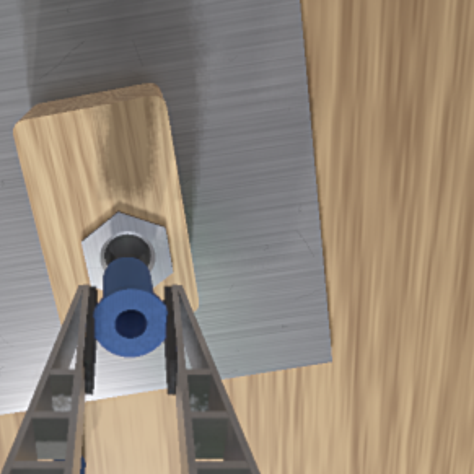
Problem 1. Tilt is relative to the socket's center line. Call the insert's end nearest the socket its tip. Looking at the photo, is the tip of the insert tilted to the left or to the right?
To the left.
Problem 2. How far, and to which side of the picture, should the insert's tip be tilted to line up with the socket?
2° to the right
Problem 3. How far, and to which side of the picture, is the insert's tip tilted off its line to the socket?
2° to the left
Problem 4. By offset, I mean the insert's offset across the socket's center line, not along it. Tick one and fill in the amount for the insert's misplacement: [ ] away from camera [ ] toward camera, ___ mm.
Away from camera, 2.2 mm
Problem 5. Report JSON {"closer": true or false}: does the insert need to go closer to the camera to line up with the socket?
{"closer": true}
